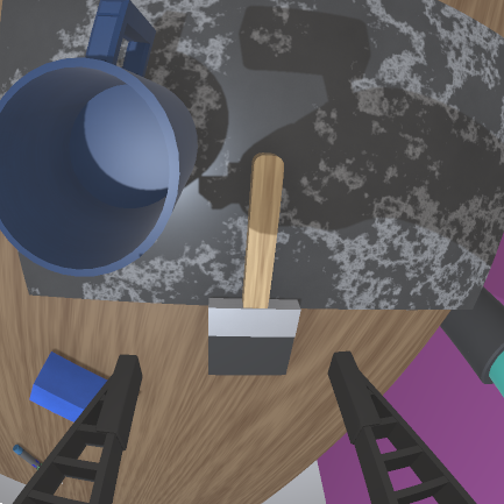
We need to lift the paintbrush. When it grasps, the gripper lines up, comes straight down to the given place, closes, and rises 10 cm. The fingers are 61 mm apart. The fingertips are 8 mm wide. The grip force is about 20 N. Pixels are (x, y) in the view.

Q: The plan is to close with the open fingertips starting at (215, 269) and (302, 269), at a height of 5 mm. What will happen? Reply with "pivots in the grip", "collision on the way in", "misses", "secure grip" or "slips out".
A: secure grip
